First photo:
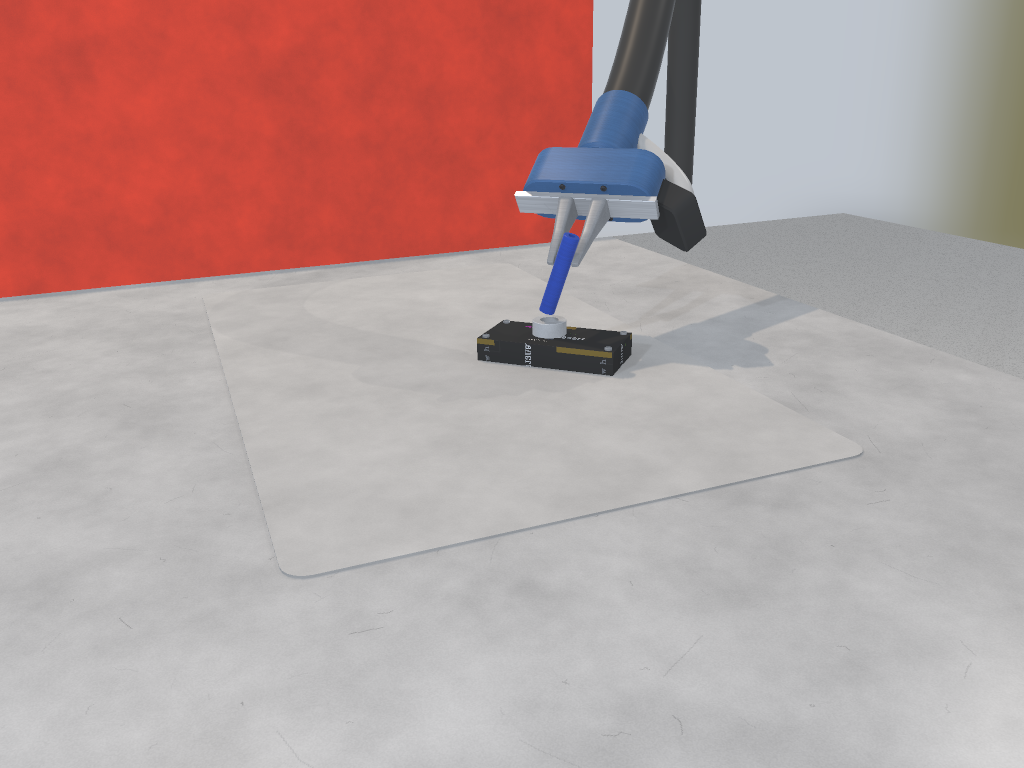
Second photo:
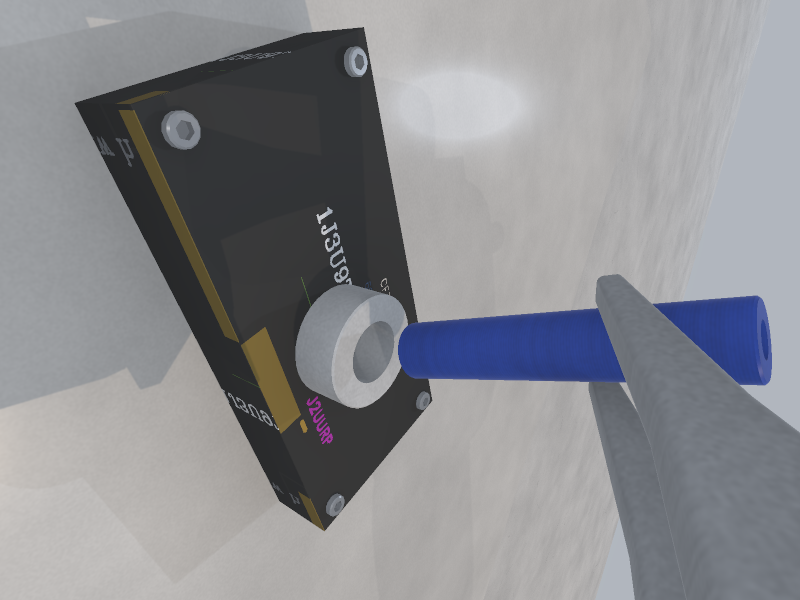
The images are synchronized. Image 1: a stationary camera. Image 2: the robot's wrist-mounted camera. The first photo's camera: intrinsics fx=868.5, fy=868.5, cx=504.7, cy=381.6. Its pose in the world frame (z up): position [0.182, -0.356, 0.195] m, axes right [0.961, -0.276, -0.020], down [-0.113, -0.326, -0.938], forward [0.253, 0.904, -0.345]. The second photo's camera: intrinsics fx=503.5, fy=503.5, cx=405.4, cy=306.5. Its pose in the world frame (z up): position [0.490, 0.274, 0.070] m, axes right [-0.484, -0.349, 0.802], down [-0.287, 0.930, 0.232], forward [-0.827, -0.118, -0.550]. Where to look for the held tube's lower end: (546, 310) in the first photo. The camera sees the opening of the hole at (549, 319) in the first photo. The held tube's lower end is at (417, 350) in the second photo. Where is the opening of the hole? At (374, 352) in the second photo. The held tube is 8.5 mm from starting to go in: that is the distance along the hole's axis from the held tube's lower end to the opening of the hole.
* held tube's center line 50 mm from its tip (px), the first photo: (566, 253)
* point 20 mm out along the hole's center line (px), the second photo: (448, 379)
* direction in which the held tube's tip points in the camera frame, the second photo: [-0.73, 0.08, 0.67]
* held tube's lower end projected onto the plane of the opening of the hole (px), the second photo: (387, 340)
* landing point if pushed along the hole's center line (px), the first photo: (546, 321)
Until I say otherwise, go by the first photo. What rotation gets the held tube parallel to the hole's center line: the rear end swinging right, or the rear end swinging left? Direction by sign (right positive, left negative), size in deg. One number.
-17.1
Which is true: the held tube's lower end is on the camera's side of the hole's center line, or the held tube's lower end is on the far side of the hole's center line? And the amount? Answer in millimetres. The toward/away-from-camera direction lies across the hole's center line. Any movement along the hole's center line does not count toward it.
camera's side, 5 mm
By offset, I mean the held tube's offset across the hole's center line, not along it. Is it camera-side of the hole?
Yes.
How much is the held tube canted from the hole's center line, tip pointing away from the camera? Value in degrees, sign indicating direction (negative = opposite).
10.1
